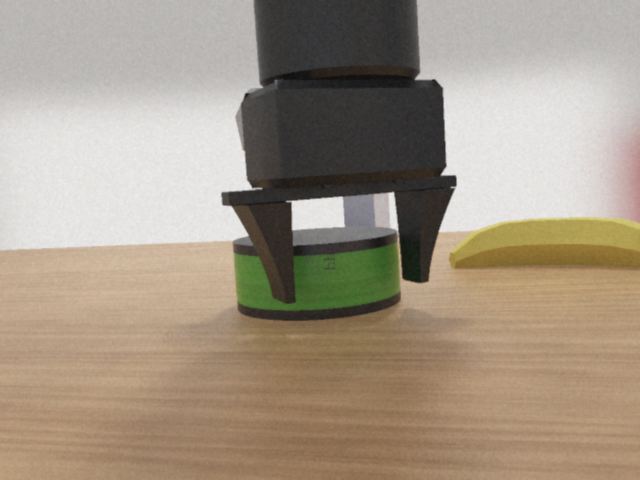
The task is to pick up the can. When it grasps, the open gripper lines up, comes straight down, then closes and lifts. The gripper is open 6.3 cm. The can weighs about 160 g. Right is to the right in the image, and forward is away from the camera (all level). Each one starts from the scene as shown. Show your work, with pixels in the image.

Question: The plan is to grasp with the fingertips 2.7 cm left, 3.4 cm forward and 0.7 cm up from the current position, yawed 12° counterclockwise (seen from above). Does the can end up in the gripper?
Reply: Open fingertips: [240, 278] and [342, 260]
Their height above the table: 1.9 cm
Way in: a finger hits the can at [338, 231].
Answer: No.

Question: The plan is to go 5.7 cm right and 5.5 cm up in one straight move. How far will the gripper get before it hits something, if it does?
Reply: Path of the gripper's tip: [352, 290] to [474, 160]
Height above the table: 1.3 cm to 6.8 cm
Nothing is in the way.
Answer: All the way
